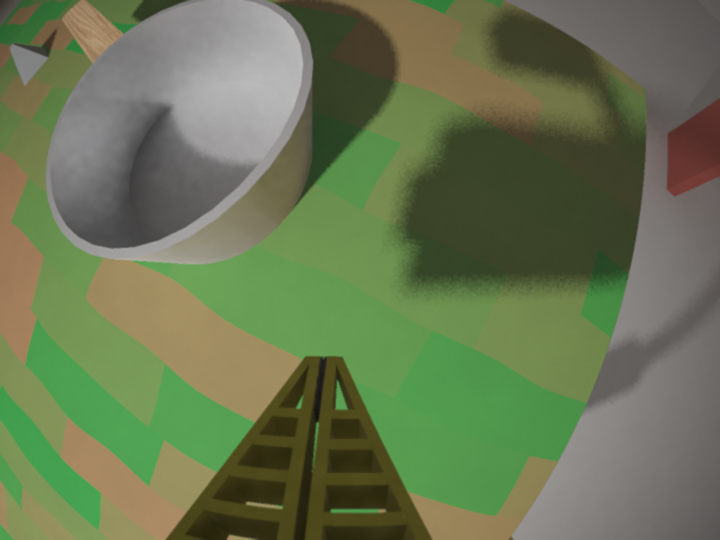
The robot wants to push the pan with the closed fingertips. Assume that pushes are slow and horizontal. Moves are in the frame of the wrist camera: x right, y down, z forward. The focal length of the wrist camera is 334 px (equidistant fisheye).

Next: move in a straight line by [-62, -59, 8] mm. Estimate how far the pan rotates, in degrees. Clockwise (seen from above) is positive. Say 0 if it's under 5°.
9

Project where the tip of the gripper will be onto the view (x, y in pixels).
[155, 175]

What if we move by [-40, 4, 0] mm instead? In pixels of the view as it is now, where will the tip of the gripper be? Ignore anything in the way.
[195, 367]

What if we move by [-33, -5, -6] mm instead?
[204, 347]

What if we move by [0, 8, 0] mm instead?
[325, 390]

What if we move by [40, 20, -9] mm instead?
[467, 435]

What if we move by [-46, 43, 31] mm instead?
[227, 433]

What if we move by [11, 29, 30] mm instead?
[362, 412]
